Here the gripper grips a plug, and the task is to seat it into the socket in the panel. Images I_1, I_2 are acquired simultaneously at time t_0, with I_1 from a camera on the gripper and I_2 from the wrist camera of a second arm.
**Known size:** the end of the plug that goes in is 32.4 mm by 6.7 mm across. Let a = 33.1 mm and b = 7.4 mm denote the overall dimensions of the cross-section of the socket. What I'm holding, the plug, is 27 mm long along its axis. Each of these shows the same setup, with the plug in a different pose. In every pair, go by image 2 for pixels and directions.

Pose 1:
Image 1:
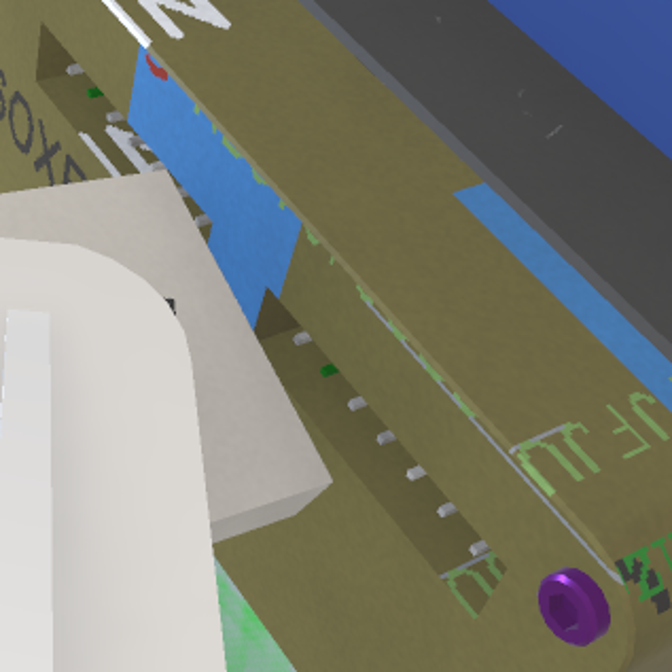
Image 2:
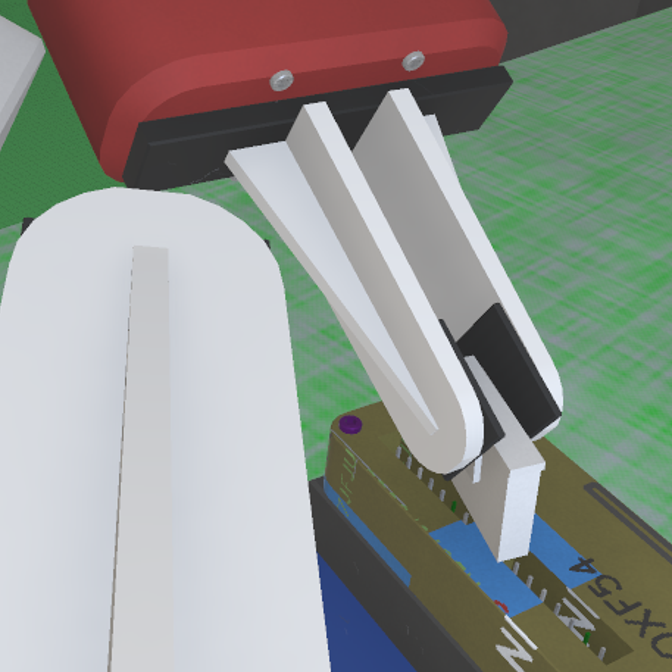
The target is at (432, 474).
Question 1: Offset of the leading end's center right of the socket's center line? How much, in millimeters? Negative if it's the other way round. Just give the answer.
+11.6
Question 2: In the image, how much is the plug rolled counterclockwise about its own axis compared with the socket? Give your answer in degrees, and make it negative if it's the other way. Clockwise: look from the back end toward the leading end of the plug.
-16
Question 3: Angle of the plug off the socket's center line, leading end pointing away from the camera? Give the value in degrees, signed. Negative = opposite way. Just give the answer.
+5
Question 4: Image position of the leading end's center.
(480, 504)
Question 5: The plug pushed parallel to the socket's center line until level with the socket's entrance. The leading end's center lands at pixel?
(477, 515)

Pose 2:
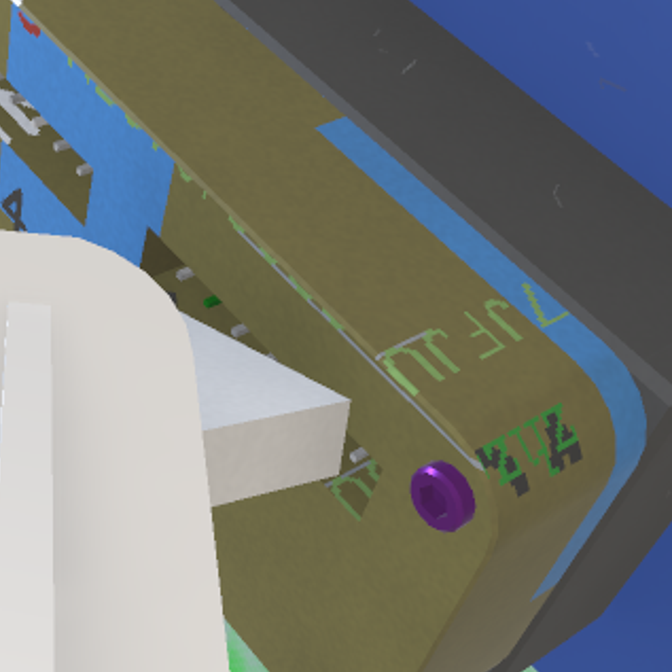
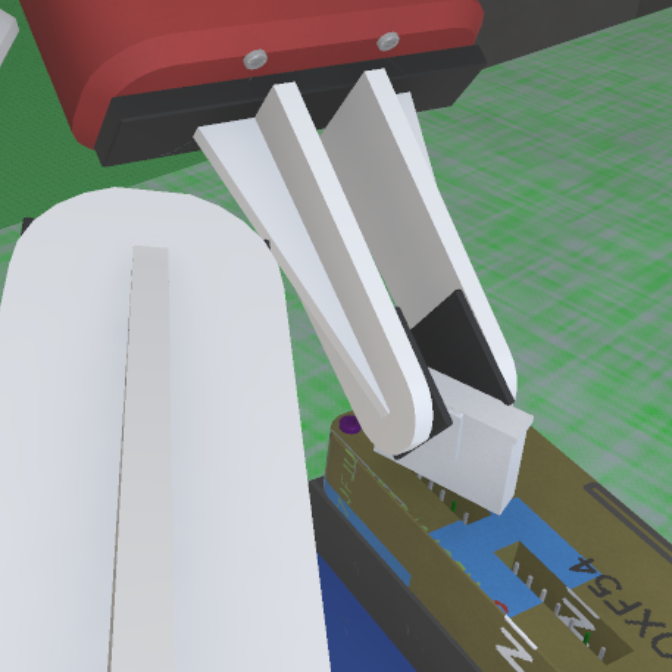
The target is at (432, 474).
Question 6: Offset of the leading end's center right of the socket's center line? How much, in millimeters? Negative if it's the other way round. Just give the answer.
+2.0
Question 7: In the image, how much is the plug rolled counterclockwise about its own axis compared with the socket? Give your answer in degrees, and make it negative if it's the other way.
+23
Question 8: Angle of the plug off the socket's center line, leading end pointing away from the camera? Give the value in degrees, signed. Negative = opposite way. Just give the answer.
+13
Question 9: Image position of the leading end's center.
(442, 473)
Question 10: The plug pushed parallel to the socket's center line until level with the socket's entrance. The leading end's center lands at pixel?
(441, 477)
